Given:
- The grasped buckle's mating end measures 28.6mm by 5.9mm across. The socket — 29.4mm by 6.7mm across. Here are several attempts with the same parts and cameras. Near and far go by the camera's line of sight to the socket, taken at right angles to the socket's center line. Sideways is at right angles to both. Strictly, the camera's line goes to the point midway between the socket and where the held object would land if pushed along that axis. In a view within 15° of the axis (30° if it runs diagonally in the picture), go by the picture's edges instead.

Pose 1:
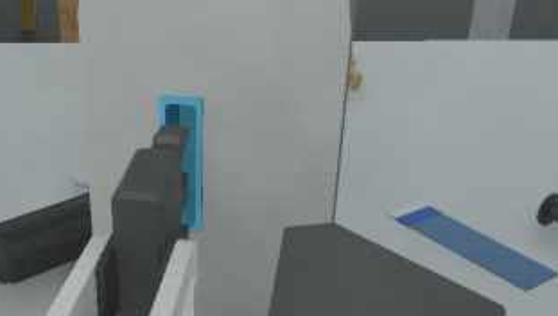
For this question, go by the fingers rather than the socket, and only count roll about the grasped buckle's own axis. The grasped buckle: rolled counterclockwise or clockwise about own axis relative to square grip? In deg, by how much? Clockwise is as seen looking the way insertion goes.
0°
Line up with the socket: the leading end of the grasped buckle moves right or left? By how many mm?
0 mm
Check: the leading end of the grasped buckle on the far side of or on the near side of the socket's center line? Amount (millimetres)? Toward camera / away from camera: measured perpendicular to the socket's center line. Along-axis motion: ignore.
0 mm
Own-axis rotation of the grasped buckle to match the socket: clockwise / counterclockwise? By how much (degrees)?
0°
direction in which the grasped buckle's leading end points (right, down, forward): [0.08, -0.51, 0.86]

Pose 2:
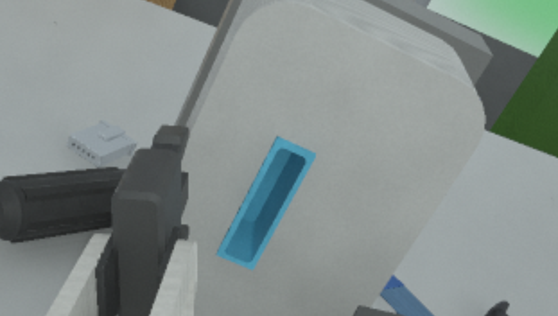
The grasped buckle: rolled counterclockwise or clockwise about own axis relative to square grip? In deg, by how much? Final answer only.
0°
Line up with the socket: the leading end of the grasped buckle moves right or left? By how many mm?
20 mm right
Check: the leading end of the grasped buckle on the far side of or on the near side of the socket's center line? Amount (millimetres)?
4 mm to the near side
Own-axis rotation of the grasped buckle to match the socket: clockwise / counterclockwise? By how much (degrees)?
23° clockwise
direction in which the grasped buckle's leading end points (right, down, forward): [0.08, -0.51, 0.86]
